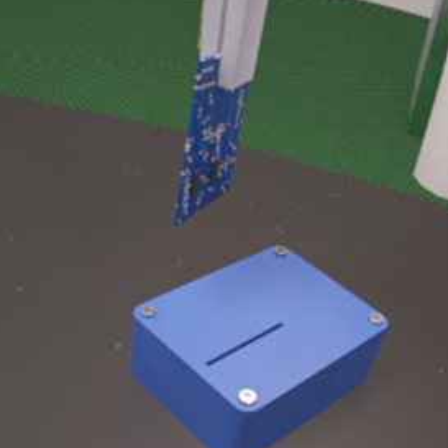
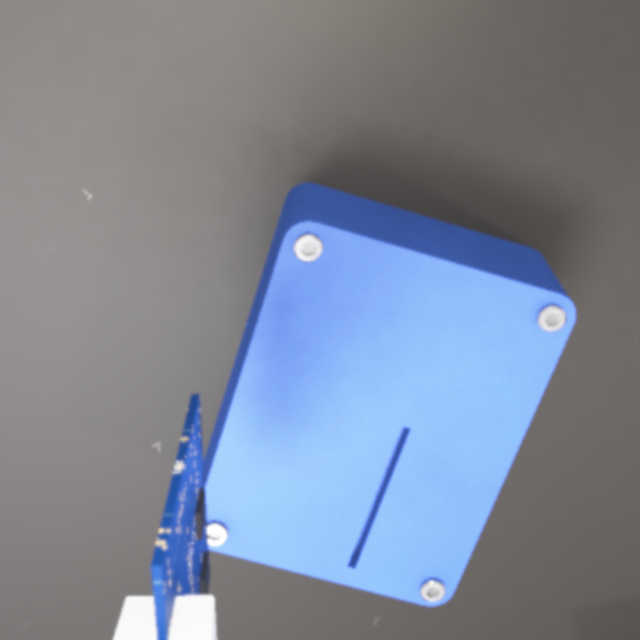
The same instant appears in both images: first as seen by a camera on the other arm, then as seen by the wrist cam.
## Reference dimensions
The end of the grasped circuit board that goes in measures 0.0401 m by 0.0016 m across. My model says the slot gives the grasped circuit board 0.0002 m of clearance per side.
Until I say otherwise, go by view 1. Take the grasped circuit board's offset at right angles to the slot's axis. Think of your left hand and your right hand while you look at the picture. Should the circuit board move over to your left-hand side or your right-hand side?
It should move over to the right-hand side.
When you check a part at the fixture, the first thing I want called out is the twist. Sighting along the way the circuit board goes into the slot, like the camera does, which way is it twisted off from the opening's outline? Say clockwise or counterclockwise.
counterclockwise
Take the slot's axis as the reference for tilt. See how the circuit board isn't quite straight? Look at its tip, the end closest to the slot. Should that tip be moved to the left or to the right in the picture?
Right
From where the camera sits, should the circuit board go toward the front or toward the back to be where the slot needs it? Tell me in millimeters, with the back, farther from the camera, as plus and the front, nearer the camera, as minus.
-37.3 mm
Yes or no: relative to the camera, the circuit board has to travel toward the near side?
Yes
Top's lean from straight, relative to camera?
3° away from the camera.
